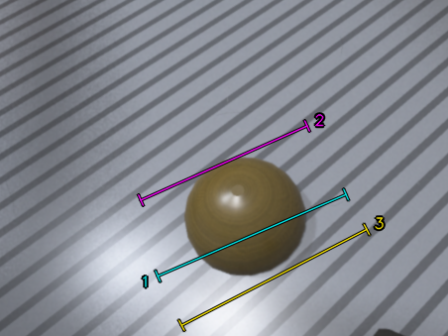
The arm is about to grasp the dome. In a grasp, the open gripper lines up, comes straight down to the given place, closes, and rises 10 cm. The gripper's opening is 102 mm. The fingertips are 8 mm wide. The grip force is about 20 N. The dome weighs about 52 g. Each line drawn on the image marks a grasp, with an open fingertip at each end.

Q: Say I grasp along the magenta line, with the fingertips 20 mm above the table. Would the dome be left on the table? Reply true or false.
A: true
